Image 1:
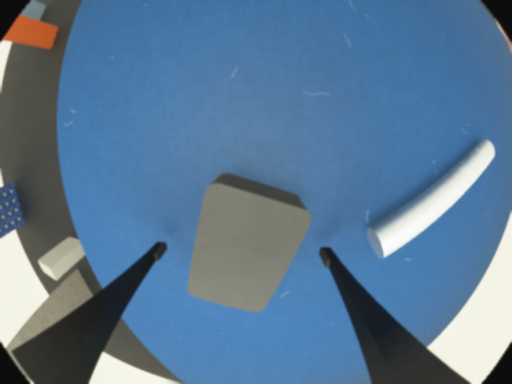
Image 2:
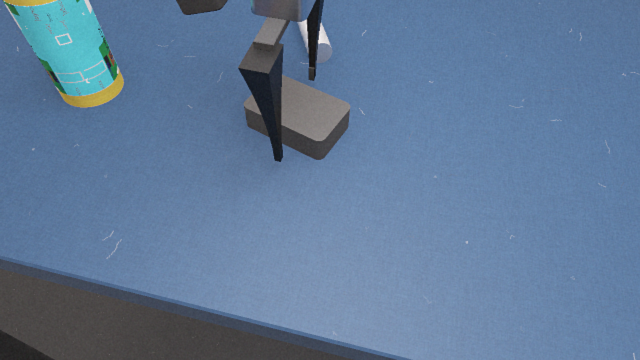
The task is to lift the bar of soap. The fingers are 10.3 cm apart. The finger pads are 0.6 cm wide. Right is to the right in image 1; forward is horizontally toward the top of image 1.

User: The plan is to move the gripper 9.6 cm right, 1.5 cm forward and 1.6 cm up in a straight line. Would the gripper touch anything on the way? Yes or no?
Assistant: Yes
